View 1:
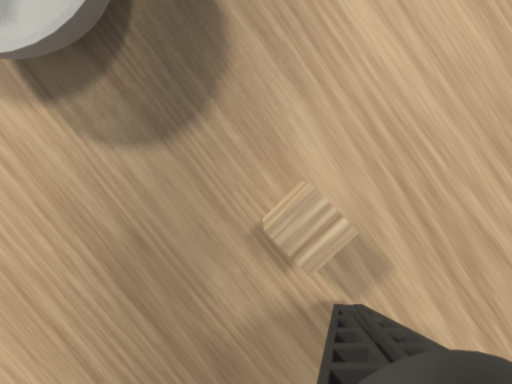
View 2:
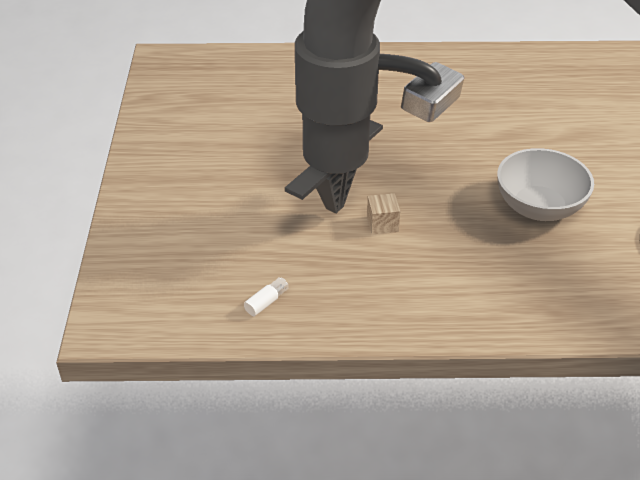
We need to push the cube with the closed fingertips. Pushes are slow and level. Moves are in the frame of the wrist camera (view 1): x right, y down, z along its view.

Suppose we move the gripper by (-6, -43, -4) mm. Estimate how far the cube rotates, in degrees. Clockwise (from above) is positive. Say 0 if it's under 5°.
-31
